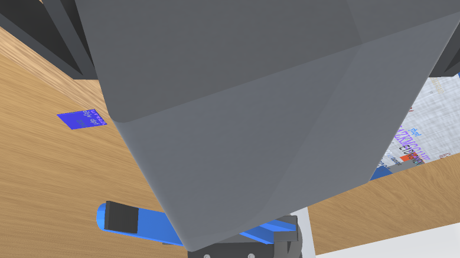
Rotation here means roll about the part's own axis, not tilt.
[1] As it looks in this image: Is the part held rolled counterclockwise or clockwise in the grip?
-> counterclockwise
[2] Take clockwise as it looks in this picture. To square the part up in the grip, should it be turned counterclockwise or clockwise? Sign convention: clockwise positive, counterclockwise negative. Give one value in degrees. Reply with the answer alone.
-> 22
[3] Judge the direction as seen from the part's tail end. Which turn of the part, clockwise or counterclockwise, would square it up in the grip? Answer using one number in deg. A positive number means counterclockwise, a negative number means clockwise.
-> -22
